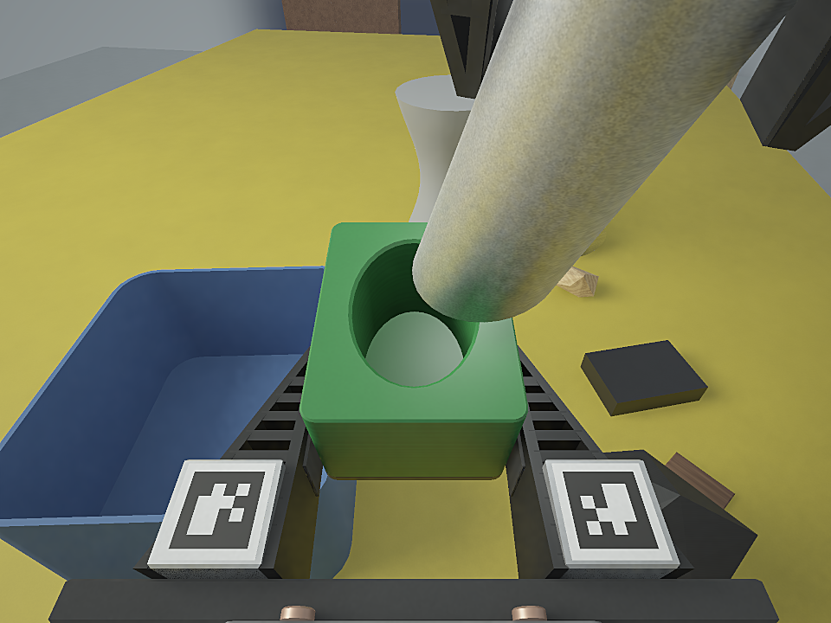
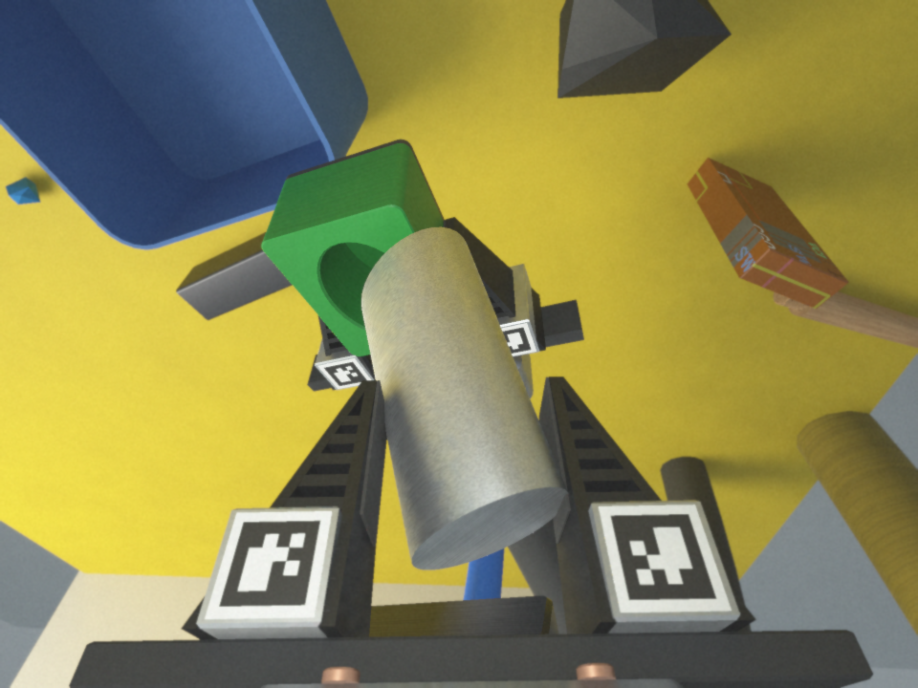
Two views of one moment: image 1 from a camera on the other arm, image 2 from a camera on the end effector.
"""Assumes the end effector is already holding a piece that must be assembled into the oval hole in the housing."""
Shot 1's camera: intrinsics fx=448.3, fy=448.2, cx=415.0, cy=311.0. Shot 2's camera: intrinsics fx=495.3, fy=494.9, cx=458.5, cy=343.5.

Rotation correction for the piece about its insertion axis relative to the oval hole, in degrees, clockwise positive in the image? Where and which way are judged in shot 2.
-49
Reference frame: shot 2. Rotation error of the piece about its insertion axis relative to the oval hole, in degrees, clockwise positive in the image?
+49
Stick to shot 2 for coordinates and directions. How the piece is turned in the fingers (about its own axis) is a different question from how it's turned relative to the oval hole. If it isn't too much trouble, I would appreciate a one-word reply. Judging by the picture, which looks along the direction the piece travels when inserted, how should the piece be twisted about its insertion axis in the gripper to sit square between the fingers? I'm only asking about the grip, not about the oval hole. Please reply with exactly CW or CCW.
CCW
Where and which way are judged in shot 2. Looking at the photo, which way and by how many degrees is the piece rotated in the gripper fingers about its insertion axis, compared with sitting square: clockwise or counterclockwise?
clockwise, 32°
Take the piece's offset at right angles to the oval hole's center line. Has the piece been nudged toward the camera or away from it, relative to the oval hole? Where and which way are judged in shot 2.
Toward it
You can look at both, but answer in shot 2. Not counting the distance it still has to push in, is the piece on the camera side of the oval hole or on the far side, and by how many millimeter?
On the camera side, 13.1 mm.
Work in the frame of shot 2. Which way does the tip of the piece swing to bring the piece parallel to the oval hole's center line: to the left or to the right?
Right
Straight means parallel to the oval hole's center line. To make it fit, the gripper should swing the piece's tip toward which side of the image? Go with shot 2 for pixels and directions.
Right
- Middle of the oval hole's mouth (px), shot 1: [414, 303]
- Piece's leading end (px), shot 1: [491, 260]
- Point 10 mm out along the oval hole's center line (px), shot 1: [414, 269]
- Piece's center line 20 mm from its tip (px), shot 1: [536, 187]
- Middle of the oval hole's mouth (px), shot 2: [372, 294]
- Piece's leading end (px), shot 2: [414, 284]
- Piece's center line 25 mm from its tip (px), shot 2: [436, 358]
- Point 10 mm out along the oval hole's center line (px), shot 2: [368, 320]
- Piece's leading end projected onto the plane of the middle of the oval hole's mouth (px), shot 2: [416, 267]
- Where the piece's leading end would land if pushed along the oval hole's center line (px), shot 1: [487, 282]
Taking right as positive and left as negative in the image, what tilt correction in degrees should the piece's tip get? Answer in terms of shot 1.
15°
